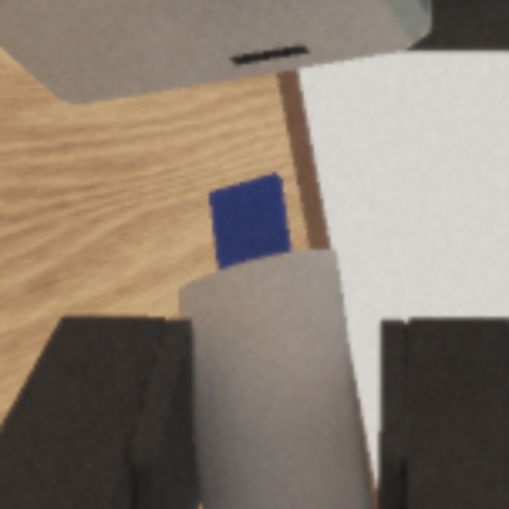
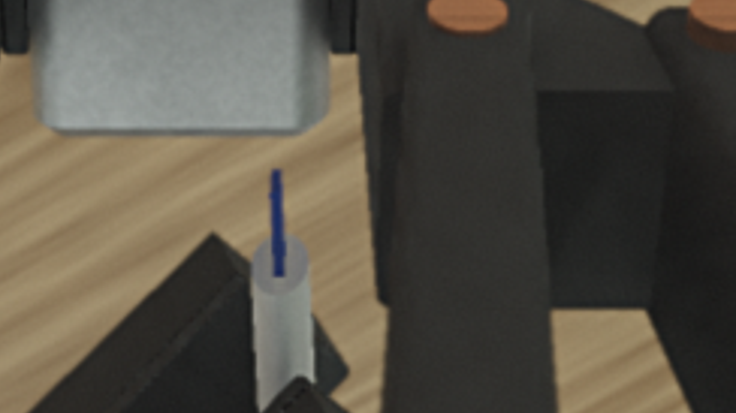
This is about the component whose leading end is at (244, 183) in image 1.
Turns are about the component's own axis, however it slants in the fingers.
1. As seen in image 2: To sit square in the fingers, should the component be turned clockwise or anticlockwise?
anticlockwise
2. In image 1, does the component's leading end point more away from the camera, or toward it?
away
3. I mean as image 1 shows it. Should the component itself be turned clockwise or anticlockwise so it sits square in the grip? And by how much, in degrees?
clockwise, 21°
